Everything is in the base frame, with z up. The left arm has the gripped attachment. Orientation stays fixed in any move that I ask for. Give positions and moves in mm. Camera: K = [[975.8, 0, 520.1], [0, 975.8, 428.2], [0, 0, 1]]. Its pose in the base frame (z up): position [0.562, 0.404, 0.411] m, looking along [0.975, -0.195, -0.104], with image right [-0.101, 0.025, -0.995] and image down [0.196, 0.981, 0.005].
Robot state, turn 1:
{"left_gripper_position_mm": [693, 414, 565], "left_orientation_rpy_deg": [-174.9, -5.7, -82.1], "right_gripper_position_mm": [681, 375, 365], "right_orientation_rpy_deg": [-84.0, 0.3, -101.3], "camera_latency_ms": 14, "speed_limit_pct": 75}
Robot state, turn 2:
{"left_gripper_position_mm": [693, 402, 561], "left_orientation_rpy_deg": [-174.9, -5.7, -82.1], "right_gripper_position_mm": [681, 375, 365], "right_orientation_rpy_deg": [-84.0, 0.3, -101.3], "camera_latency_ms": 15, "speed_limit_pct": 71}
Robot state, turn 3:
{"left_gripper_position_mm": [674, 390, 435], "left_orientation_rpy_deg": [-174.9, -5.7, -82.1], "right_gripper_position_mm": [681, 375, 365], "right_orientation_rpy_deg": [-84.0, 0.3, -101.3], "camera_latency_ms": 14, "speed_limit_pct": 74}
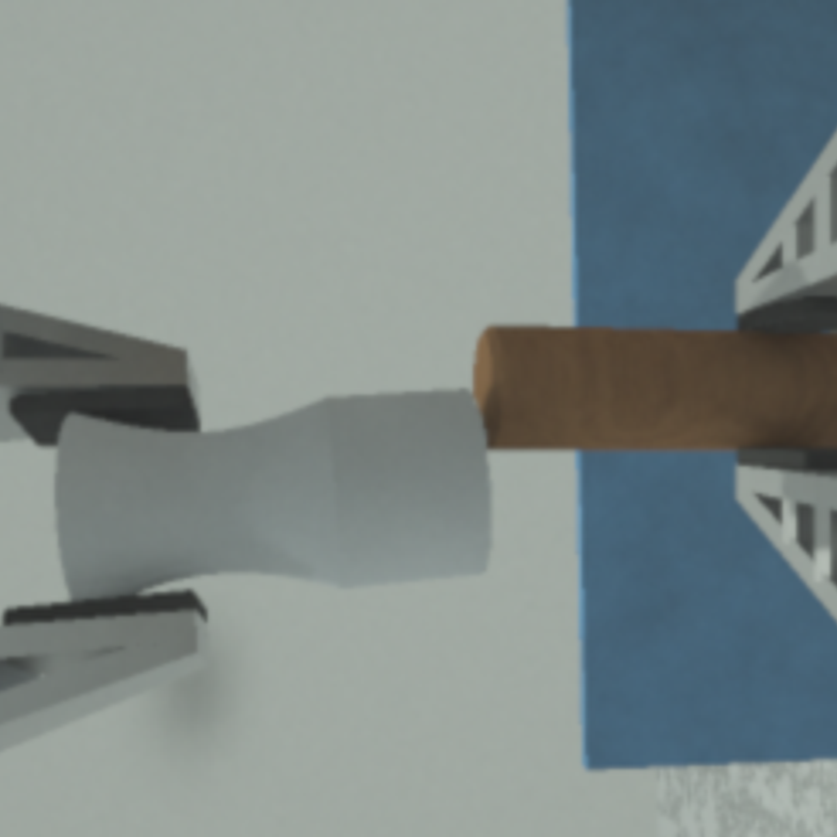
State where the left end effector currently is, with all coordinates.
[674, 390, 435]

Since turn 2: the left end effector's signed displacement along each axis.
[-19, -12, -126]
